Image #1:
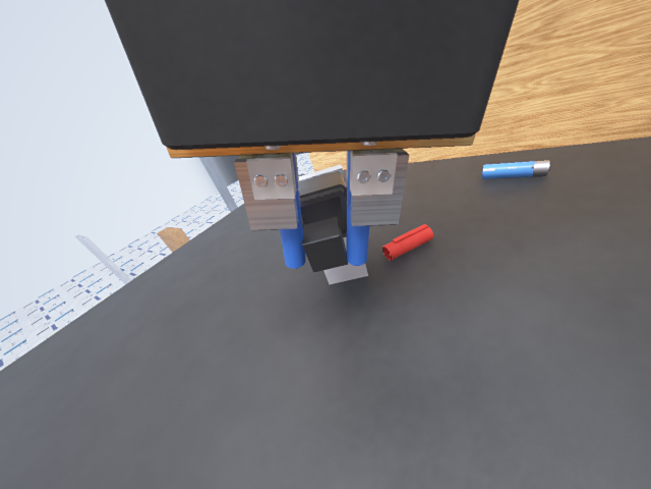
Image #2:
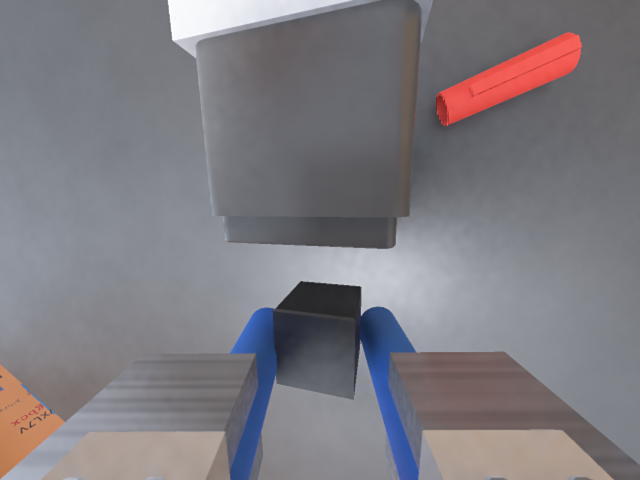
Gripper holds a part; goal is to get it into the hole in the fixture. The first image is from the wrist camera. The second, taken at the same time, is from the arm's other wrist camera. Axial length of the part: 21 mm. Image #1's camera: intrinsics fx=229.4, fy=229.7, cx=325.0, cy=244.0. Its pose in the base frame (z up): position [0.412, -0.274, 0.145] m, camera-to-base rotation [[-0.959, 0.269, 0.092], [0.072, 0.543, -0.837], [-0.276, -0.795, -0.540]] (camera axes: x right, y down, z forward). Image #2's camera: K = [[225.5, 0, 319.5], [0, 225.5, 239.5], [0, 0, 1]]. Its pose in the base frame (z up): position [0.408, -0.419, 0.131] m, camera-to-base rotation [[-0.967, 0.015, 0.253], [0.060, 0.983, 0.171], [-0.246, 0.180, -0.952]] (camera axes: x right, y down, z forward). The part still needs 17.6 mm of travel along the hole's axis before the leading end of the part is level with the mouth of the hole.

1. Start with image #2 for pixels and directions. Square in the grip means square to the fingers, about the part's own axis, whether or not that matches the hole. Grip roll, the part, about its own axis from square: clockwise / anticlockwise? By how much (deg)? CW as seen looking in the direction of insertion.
14 degrees anticlockwise
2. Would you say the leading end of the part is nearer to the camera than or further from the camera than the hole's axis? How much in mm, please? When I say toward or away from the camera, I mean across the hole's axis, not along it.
0.1 mm further
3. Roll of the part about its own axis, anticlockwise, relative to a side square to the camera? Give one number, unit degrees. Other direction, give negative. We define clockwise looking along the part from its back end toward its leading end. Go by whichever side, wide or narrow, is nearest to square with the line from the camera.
14
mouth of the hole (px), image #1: (324, 220)
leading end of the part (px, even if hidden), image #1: (325, 234)
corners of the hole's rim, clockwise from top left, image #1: (298, 207), (339, 196), (348, 232), (311, 241)
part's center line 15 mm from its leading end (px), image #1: (325, 248)
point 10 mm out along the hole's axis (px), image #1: (324, 227)
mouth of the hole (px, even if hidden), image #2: (321, 232)
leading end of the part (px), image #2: (322, 296)
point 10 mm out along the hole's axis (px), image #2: (321, 269)
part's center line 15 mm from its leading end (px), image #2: (322, 345)
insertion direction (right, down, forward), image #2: [-0.01, -0.98, -0.18]
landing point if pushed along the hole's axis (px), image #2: (321, 232)
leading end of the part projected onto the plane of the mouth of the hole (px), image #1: (324, 220)
